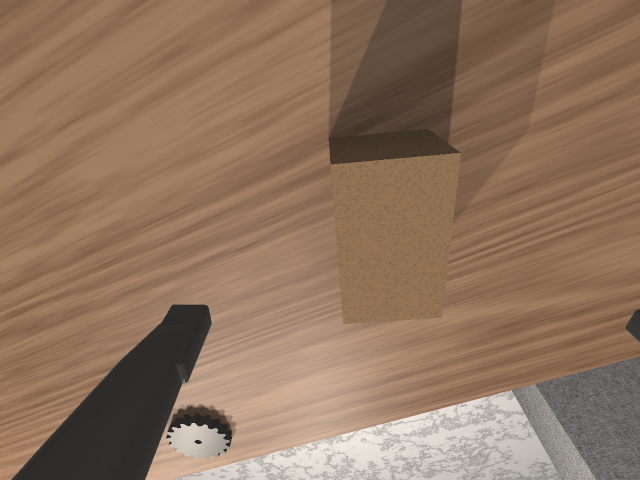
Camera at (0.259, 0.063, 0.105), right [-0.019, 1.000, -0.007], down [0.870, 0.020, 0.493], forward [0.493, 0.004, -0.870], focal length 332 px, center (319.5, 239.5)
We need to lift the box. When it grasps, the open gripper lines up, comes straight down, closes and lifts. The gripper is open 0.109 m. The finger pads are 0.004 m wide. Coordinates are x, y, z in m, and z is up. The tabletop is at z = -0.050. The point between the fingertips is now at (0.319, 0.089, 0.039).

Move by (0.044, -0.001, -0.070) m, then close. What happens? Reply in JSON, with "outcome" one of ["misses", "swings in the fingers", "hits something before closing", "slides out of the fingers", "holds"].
{"outcome": "holds"}
